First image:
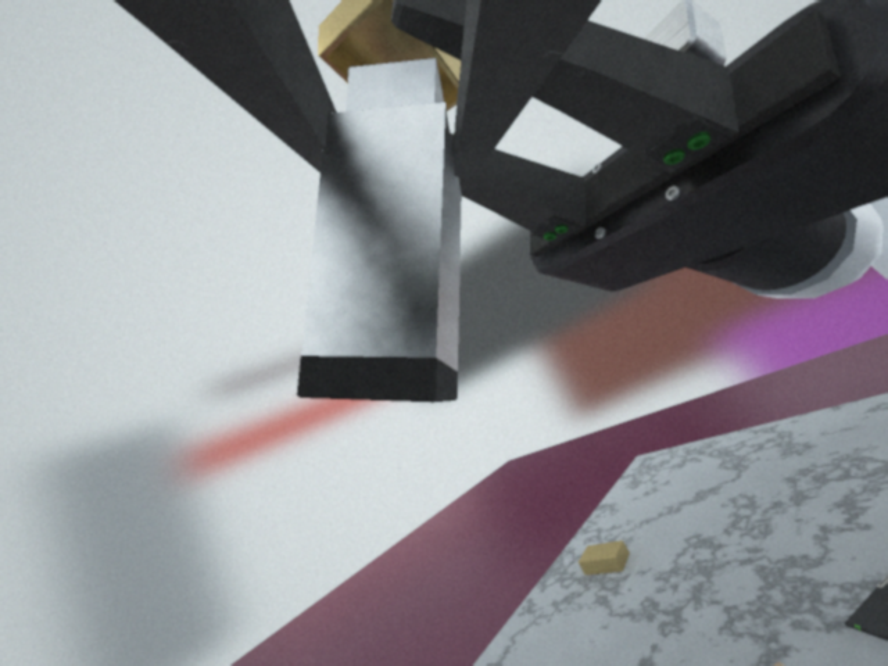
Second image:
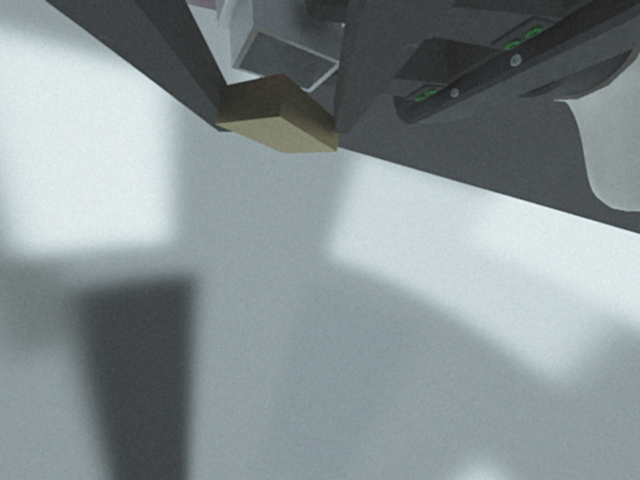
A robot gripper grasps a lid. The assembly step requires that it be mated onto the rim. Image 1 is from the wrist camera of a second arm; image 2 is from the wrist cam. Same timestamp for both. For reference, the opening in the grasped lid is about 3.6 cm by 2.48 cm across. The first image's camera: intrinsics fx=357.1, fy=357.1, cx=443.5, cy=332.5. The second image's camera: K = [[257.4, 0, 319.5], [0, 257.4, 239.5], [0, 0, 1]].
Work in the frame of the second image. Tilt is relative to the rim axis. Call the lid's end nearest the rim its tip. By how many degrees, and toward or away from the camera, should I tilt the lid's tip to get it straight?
4 degrees, away from the camera.
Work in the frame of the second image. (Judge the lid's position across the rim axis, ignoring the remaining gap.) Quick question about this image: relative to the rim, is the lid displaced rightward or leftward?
It's displaced leftward.
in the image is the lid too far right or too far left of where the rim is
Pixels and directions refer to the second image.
too far left
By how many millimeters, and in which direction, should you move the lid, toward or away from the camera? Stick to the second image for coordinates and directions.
3.0 mm toward the camera
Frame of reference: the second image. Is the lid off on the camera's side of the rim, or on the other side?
the other side
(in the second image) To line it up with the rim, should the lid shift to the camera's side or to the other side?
the camera's side
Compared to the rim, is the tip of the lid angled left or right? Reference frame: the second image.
Right.
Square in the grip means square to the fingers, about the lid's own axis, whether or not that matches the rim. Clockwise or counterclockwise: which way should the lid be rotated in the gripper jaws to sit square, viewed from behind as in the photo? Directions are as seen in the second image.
Clockwise
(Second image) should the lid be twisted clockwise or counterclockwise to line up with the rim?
counterclockwise
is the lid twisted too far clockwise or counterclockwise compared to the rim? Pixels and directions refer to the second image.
clockwise
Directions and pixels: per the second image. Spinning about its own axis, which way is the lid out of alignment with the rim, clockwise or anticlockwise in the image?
It's out clockwise.
